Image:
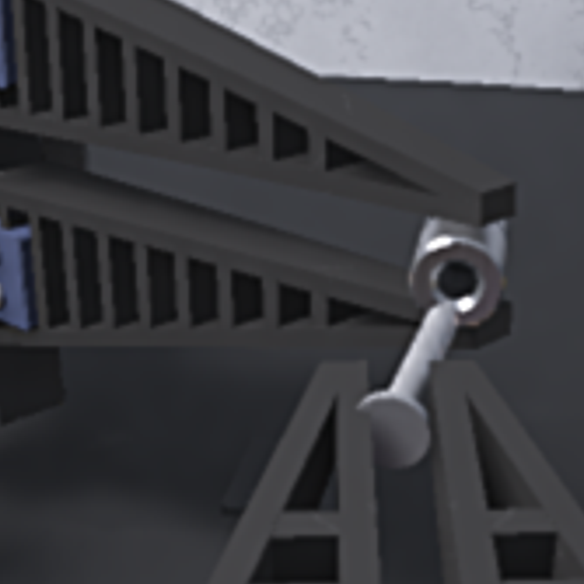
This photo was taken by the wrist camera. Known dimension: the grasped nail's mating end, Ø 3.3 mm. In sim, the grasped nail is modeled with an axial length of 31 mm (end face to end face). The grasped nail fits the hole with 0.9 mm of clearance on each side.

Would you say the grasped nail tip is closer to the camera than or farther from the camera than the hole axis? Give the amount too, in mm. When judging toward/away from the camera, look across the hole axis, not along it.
closer, 1.8 mm
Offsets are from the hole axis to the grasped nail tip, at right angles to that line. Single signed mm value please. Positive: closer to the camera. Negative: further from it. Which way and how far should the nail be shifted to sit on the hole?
-1.8
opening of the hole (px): (456, 284)
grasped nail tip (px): (450, 303)
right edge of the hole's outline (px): (477, 288)
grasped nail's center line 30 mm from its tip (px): (392, 428)
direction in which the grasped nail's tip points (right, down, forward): [0.25, -0.43, 0.87]
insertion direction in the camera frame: [0.15, -0.42, 0.89]
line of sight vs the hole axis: 21.2 deg
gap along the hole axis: 10.8 mm
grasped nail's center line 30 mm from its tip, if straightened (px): (426, 426)
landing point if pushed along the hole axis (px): (457, 269)
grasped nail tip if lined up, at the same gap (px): (450, 318)
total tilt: 6.1 deg
